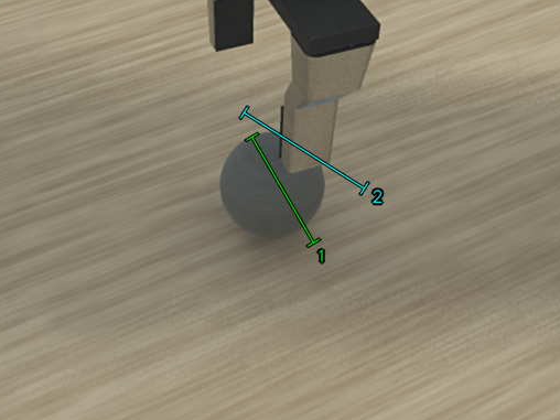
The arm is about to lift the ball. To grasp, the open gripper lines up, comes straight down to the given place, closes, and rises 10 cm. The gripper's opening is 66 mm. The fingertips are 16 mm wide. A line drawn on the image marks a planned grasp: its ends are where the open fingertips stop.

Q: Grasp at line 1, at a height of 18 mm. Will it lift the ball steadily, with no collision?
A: Yes
